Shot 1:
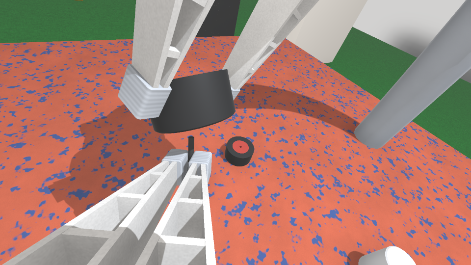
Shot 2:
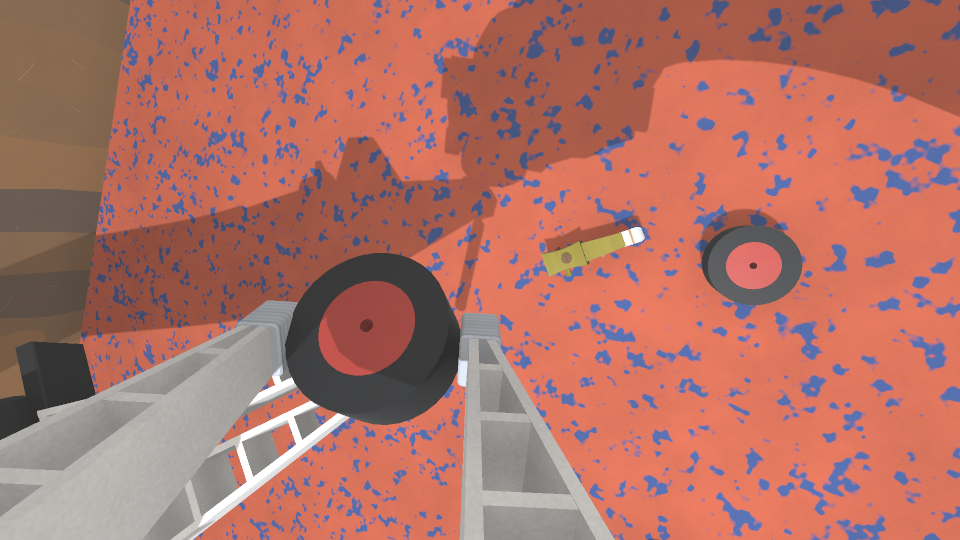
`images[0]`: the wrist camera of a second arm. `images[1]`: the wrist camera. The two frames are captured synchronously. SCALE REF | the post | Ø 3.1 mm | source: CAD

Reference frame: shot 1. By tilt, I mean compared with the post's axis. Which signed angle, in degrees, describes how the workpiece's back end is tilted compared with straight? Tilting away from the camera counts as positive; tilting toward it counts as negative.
+5°
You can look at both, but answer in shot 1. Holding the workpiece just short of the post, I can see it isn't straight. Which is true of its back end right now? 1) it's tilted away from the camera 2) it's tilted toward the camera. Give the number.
1
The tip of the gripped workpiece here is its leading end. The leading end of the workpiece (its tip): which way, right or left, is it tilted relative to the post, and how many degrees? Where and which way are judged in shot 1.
Right, 16°
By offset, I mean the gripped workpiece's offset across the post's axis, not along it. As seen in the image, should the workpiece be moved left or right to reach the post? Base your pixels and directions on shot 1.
Left
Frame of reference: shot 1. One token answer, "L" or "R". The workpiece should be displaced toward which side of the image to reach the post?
L
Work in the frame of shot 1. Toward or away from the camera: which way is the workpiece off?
Toward the camera
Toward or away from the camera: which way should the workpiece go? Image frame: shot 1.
Away from the camera
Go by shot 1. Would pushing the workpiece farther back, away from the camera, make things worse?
No
